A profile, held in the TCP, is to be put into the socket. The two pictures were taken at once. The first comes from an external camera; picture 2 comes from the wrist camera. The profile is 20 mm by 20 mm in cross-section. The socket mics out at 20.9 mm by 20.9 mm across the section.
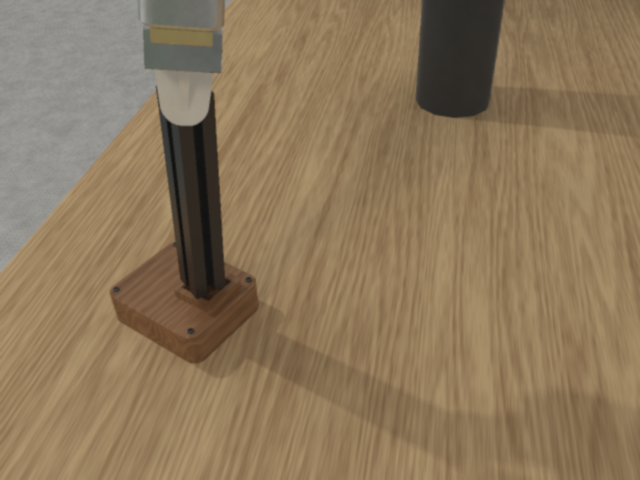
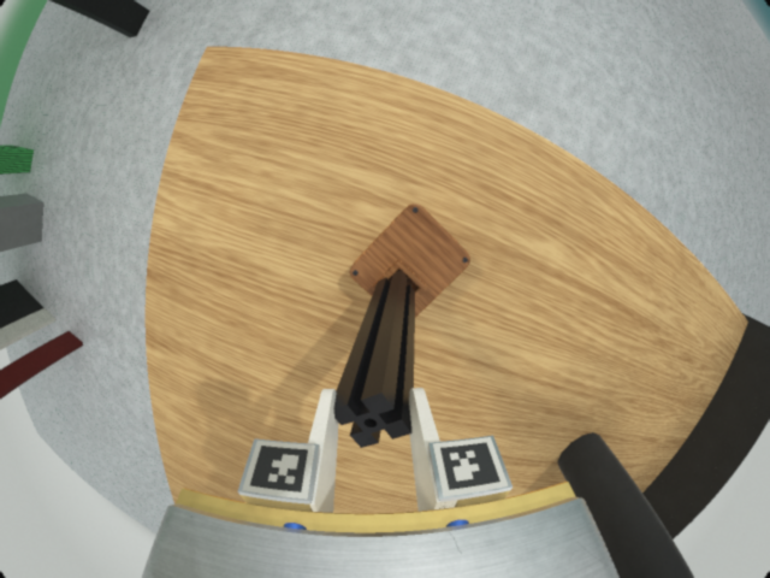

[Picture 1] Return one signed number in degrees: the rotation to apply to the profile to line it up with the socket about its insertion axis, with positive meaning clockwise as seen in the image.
-18
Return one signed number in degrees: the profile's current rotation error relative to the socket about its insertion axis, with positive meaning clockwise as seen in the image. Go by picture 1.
18
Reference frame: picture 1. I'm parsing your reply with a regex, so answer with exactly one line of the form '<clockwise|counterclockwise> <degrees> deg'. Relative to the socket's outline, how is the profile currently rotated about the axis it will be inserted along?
clockwise 18 deg
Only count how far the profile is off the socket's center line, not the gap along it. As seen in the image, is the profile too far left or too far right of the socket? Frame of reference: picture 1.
Too far left
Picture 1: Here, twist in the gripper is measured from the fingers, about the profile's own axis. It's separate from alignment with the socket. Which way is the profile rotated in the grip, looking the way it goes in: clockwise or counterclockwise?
counterclockwise
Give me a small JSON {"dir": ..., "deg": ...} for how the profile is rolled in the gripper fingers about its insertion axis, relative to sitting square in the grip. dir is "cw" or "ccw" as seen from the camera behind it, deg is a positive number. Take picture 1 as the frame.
{"dir": "ccw", "deg": 30}
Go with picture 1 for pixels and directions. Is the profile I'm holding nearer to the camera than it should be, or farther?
It's nearer than it should be.
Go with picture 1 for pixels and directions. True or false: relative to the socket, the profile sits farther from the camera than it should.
False
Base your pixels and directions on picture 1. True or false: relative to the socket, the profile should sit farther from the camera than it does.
True
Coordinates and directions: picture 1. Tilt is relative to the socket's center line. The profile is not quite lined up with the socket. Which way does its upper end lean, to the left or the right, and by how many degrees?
To the right, 4°
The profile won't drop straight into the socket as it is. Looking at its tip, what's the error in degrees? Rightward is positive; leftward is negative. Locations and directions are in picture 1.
-4°
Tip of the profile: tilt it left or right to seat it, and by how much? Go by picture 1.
Right by 4°
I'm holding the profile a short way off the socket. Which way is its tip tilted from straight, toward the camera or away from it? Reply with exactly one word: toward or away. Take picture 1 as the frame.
away
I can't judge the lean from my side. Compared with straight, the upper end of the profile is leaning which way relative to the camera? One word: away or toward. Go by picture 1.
toward
